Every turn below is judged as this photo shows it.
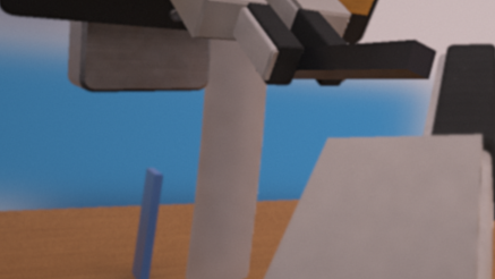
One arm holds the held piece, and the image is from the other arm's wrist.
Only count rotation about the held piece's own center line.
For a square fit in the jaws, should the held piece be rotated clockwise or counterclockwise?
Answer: counterclockwise
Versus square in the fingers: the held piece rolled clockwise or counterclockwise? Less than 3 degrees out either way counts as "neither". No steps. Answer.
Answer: clockwise
